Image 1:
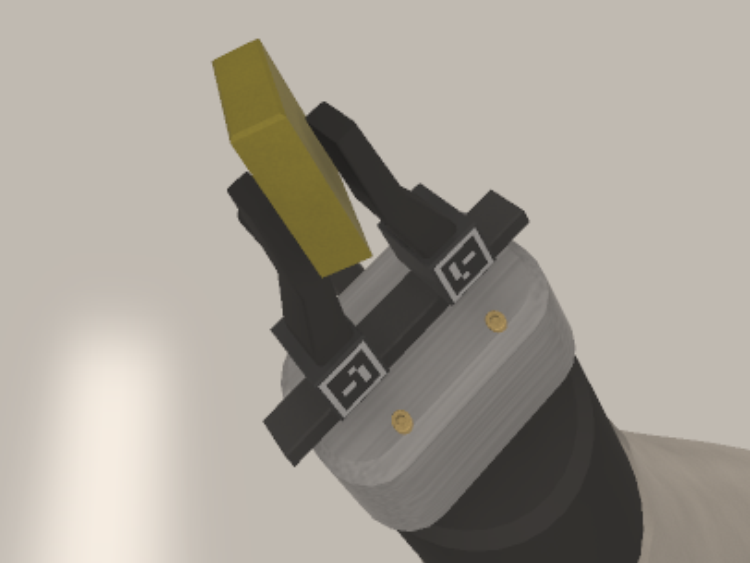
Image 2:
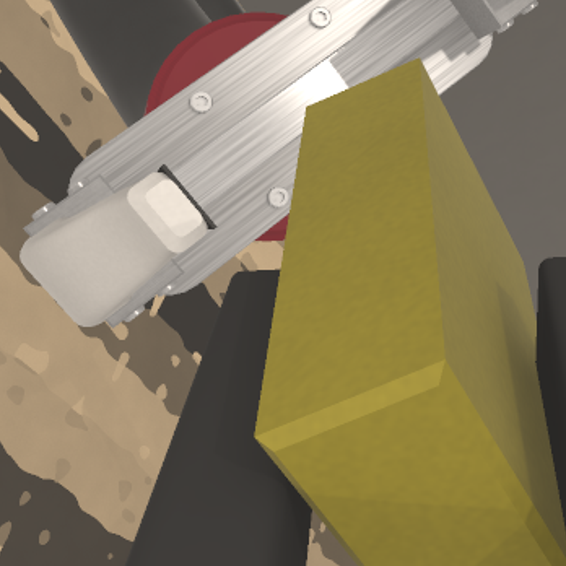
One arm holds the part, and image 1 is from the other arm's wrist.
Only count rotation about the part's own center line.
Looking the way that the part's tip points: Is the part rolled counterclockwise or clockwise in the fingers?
Counterclockwise
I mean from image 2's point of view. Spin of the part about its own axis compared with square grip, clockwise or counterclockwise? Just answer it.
Counterclockwise
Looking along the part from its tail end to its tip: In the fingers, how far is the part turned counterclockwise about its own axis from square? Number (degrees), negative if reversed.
23.3
